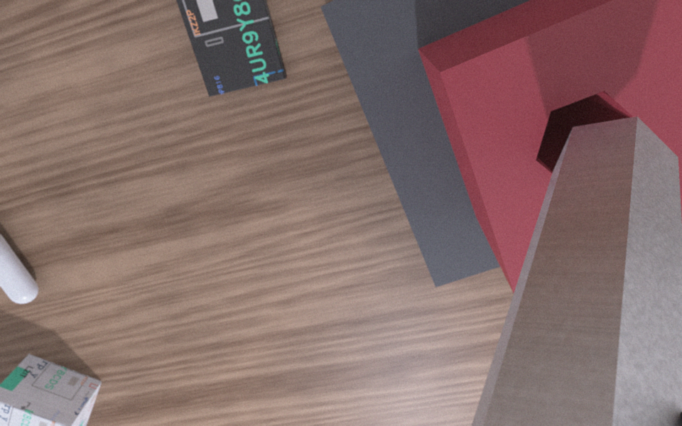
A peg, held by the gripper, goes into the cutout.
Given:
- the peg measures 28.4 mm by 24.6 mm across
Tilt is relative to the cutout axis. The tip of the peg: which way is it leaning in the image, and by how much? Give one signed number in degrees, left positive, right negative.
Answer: -25°
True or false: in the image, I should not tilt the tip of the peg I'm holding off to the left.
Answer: False
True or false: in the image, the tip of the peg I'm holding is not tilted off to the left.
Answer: True
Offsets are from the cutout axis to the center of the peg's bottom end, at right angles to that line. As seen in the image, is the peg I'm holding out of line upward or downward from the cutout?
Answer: downward
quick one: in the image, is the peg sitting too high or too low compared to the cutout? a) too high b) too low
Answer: b
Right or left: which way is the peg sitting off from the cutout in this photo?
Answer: right
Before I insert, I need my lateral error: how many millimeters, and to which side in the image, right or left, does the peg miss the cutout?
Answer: 1 mm, right
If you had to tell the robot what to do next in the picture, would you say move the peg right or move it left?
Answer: I'd say move it left.
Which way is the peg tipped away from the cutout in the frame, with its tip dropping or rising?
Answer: rising
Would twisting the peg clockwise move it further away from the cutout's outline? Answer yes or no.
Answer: Yes
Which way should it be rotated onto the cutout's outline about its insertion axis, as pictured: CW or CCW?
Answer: CCW
